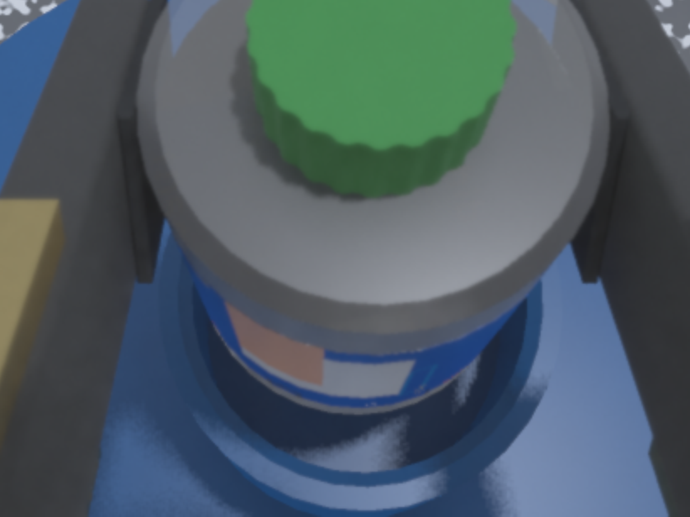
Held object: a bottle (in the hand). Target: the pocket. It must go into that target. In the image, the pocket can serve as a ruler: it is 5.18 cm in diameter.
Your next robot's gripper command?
It's lined up and straight, so guide it straight in.
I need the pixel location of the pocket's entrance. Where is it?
x=360, y=285
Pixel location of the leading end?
x=352, y=251
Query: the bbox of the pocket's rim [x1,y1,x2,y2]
[190, 128, 528, 470]
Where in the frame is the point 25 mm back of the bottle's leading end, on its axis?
x=359, y=196
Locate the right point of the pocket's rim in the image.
x=528, y=285
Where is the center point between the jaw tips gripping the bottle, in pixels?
x=360, y=67
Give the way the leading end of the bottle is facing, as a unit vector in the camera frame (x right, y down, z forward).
[0.00, 0.48, 0.88]
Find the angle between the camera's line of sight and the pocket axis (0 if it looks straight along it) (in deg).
14
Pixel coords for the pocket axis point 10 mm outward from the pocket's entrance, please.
x=363, y=268
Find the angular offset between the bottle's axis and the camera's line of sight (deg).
15
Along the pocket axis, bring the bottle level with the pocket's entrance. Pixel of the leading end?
x=350, y=270
